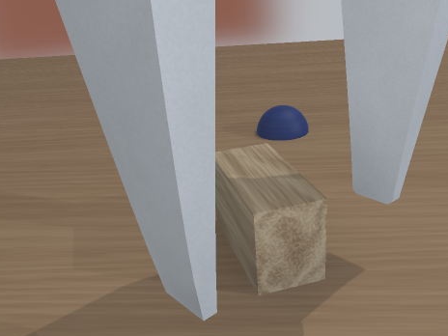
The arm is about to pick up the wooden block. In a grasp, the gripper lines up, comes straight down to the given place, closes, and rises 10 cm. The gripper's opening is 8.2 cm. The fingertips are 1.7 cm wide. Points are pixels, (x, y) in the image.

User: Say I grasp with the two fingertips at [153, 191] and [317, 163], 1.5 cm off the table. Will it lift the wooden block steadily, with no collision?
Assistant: No.
